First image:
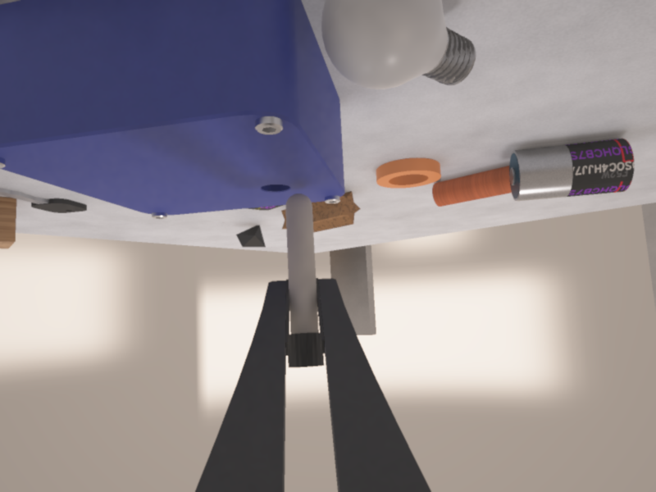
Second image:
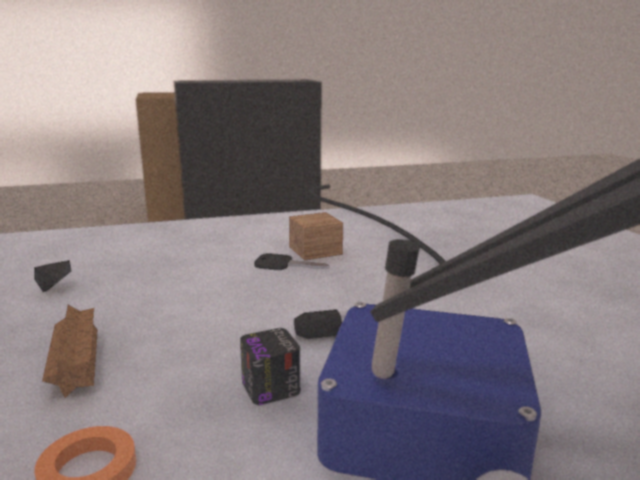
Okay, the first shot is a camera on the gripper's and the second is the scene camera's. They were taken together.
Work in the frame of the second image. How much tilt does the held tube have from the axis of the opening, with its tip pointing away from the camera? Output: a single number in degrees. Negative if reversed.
2
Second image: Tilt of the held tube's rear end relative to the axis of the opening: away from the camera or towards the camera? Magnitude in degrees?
Towards, 2°
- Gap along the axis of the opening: 3 mm
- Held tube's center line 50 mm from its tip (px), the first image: (305, 350)
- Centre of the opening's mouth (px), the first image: (275, 188)
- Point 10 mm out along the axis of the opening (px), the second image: (386, 349)
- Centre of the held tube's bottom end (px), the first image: (298, 194)
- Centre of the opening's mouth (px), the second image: (385, 371)
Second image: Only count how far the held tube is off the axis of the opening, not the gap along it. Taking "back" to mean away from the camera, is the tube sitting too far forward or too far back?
too far forward
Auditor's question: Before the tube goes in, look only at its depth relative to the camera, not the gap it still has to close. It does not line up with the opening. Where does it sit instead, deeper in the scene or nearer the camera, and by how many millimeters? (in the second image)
Nearer the camera, 7 mm
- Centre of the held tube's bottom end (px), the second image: (381, 376)
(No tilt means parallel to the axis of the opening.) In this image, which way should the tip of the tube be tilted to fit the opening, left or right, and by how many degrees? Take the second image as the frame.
Right, 6 degrees
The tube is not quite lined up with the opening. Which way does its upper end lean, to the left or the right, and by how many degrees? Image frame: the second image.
To the right, 6°
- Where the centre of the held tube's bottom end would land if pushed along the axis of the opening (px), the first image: (298, 186)
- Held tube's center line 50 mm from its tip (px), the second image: (402, 257)
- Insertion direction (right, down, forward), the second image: [-0.01, 0.94, 0.33]
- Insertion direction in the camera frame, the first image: [-0.05, -0.99, 0.12]
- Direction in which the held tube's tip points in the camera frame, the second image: [-0.10, 0.92, 0.38]
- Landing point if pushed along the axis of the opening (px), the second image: (381, 381)
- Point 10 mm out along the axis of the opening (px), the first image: (276, 218)
